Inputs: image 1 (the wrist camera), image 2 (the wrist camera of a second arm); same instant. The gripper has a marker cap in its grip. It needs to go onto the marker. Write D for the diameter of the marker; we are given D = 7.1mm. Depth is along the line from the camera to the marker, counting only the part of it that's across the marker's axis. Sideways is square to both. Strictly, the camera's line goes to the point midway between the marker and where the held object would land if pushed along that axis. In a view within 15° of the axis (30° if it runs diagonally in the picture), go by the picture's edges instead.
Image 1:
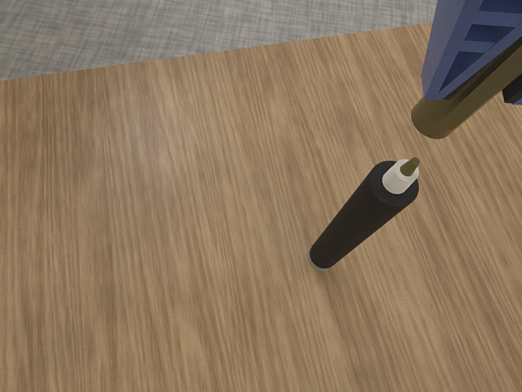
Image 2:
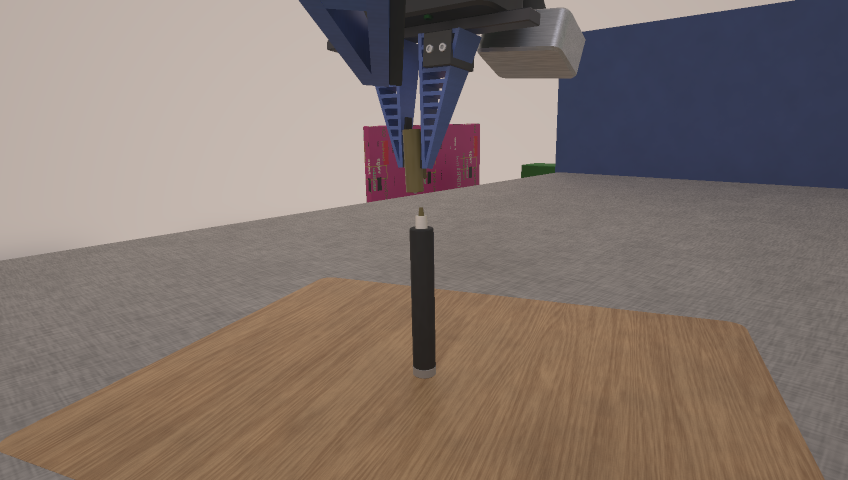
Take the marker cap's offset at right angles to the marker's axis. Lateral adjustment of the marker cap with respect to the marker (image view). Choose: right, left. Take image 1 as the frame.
Right
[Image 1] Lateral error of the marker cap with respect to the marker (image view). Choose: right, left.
Left
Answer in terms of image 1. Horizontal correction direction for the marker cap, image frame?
right
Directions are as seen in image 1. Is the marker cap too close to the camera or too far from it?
Too far
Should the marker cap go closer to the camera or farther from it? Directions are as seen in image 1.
Closer
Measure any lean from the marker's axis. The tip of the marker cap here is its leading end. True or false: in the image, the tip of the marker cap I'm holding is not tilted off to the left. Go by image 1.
False
